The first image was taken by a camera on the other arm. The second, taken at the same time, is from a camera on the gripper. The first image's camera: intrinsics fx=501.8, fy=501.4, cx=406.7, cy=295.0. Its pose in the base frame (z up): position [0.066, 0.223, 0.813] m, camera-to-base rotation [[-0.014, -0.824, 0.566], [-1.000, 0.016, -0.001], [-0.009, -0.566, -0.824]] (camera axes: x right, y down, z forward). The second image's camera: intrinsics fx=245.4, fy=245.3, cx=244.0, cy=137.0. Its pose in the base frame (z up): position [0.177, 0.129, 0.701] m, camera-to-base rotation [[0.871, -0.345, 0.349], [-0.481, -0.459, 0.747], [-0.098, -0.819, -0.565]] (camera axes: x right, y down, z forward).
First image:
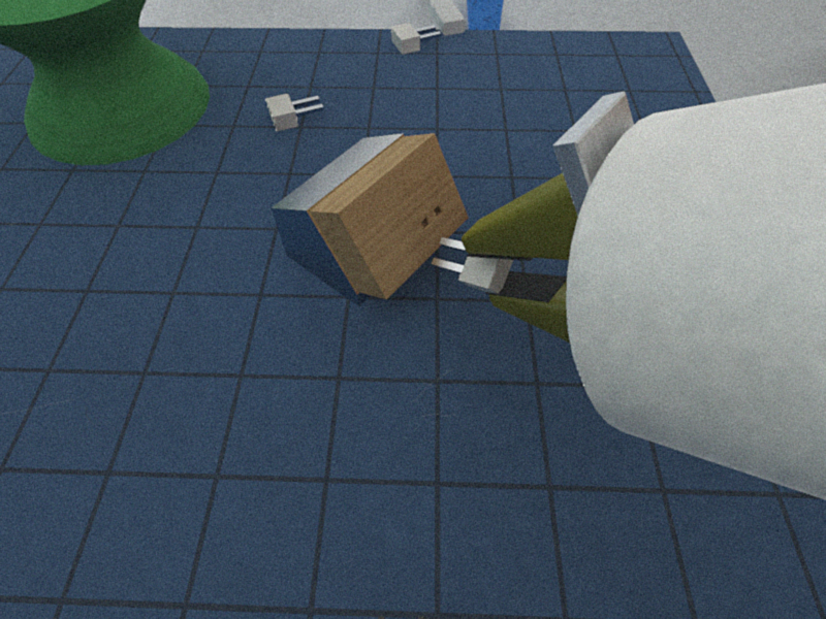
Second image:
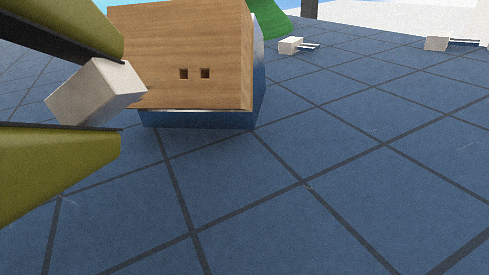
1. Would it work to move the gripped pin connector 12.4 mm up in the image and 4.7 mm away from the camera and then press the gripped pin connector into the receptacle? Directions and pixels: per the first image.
Not yet. Swing the gripped pin connector's rear end 5.9° up in the image and 7.7° towards the camera, pivoting on its tip. Twist it 31.7° clockwise, as seen from its rear end. Then make that move, and slide it straight in.
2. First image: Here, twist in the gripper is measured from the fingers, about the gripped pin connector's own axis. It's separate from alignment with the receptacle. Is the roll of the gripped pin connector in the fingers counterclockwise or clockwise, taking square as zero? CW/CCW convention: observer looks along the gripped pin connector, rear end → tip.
Counterclockwise
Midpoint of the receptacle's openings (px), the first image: (432, 217)
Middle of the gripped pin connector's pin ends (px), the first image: (438, 251)
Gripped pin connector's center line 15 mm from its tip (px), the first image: (472, 260)
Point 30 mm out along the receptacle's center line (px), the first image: (494, 221)
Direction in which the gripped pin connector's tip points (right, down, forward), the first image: [-0.74, -0.26, 0.62]
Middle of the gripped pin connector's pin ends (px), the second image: (148, 90)
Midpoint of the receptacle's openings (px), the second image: (193, 74)
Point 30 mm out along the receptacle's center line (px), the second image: (139, 51)
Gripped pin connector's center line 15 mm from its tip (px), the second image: (117, 93)
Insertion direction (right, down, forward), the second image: [0.21, -0.08, 0.97]
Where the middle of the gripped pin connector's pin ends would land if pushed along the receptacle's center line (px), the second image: (163, 93)
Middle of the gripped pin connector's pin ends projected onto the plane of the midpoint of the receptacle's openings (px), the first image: (420, 249)
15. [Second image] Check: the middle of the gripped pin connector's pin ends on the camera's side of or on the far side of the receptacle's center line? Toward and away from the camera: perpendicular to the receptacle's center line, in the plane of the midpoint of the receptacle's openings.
Far side
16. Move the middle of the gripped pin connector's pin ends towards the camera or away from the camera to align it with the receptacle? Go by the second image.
Towards
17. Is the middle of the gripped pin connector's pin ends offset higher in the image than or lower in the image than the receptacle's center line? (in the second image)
Lower
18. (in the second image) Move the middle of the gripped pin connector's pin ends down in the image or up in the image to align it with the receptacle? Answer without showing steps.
Up
